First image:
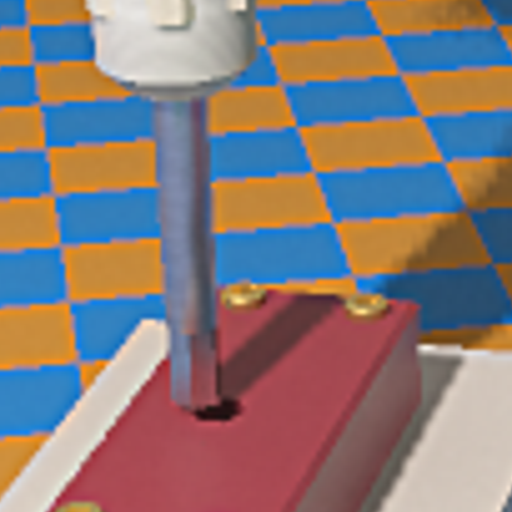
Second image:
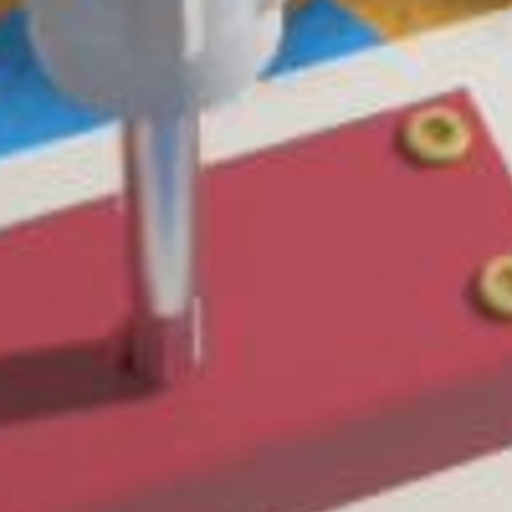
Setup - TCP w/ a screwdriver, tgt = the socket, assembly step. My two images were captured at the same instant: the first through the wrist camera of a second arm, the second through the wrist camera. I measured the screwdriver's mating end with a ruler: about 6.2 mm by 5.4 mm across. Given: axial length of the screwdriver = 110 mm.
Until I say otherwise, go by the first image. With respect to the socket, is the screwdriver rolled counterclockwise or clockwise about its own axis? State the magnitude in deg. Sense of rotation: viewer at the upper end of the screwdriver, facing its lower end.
clockwise, 20°
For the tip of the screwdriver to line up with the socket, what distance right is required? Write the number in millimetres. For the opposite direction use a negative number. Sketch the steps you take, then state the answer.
Lower end at x=196, y=400, socket at x=218, y=409
Gap along the axis ≈ 1.4 mm
Pushed straight in, it lands at x=197, y=411
Its miss has a component of 20.6 px left
Scale that way ≈ 8.46 px/mm
Offset = 20.6 / 8.46 = 2.4 mm
Final answer: 2.4
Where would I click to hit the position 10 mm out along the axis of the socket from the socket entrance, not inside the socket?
x=213, y=331
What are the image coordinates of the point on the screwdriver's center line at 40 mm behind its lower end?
x=178, y=75
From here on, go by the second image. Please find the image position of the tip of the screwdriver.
x=166, y=351
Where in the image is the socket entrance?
x=147, y=341
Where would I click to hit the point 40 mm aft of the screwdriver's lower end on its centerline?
x=156, y=36
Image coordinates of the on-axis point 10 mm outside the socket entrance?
x=144, y=270
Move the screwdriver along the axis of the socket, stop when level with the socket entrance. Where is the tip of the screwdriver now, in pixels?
x=166, y=361
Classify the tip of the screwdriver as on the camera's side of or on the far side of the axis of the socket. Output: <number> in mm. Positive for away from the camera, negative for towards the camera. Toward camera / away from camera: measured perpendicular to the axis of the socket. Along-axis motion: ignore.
-1.9
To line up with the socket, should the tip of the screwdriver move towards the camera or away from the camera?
away
